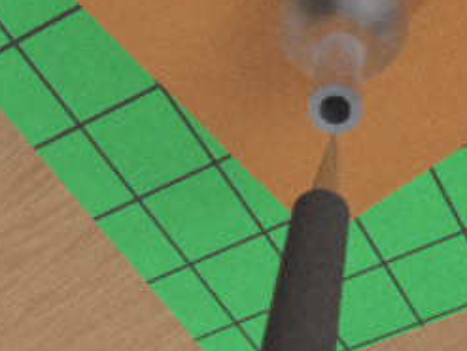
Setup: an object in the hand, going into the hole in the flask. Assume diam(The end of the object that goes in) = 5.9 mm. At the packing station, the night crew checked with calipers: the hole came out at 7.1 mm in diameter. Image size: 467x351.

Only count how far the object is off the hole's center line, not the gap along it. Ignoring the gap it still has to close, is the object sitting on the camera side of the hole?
No
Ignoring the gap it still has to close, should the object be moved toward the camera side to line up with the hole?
Yes
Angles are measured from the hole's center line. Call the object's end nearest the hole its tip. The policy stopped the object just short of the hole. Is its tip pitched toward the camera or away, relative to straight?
Its tip is pitched away from the camera.
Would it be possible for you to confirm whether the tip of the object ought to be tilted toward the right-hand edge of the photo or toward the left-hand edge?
It ought to be tilted toward the left-hand edge.
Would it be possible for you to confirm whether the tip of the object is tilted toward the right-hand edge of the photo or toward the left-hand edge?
It is tilted toward the right-hand edge.
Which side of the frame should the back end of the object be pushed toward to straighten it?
Right
